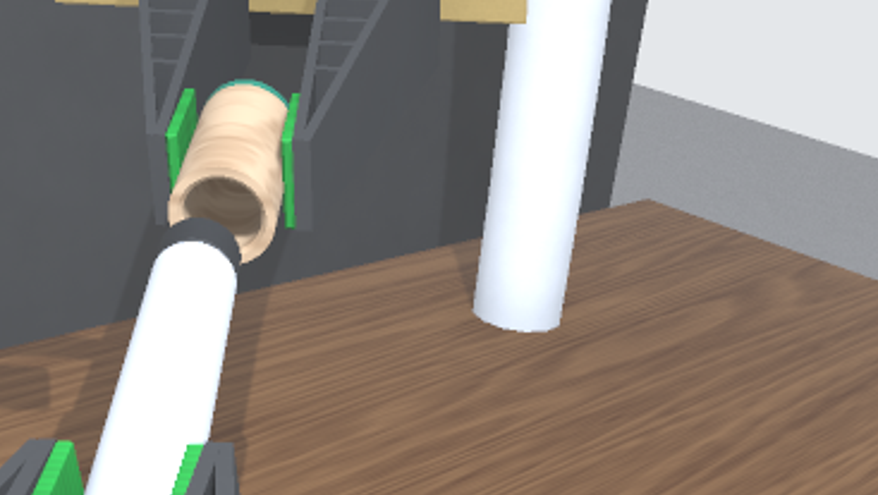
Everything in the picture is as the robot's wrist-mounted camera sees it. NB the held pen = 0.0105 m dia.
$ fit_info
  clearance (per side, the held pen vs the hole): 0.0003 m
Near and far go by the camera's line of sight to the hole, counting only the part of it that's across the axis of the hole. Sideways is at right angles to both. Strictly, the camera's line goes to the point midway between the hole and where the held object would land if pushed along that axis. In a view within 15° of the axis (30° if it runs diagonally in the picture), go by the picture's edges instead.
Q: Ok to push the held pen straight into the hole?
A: No. Tilt the held pen's tail end 3 degrees further from the camera, pivoting on its leading end. Move the held pen 1.3 mm to the right and 2.3 mm further from the camera. Then push it straight in.
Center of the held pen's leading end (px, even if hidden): (201, 252)
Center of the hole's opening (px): (222, 217)
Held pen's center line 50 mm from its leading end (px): (151, 457)
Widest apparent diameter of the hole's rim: 81 px
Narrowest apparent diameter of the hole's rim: 70 px
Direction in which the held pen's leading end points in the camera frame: [-0.08, -0.57, 0.82]
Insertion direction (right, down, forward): [-0.04, -0.60, 0.80]
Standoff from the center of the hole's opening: 16.3 mm
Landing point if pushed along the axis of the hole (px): (217, 199)
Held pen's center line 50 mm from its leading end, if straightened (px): (133, 472)
